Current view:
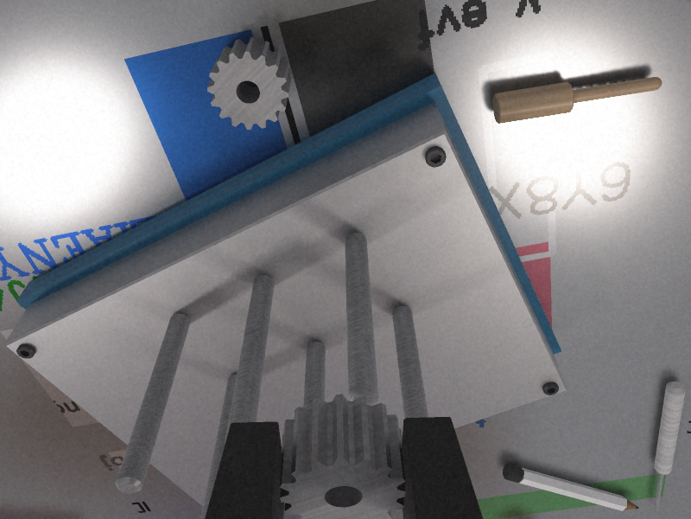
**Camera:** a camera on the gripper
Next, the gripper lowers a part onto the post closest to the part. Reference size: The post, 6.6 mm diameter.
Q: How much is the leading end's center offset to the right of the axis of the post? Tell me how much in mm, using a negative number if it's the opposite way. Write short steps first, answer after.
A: Leading end at (342,433), post at (363,401)
Gap along the axis ≈ 11.9 mm
Pushed straight on, it lands at (341,387)
Its miss has a component of 21.7 px left
Scale that way ≈ 4.61 px/mm
Offset = 21.7 / 4.61 = 4.7 mm
=> -4.7
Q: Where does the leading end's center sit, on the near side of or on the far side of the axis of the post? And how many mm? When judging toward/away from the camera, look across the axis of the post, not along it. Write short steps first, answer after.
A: Leading end at (342,433), post at (363,401)
Gap along the axis ≈ 11.9 mm
Pushed straight on, it lands at (341,387)
Its miss has a component of 14.3 px to the near side
Scale that way ≈ 3.11 px/mm
Offset = 14.3 / 3.11 = 4.6 mm
=> near side, 4.6 mm
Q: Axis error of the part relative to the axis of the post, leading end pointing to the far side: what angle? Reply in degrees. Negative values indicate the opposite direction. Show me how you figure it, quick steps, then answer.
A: If it were straight, the part would be seen about 52° from end-on
It's seen about 53° from end-on
Its tail end leans 53 - 52 = 1° to the far side, so its leading end points to the near side
=> -1
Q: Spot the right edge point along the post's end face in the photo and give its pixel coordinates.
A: (374,400)
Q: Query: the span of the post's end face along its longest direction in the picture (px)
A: 21 px
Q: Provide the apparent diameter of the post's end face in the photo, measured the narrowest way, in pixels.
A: 14 px
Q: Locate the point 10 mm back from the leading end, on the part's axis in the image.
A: (343,478)
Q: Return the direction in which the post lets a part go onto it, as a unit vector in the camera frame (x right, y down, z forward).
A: [-0.02, -0.58, 0.81]
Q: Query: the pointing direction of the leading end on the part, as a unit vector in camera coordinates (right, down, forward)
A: [-0.03, -0.60, 0.80]
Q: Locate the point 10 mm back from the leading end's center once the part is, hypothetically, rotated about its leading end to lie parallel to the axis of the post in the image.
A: (342,478)
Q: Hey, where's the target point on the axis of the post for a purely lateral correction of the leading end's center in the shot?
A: (365,446)
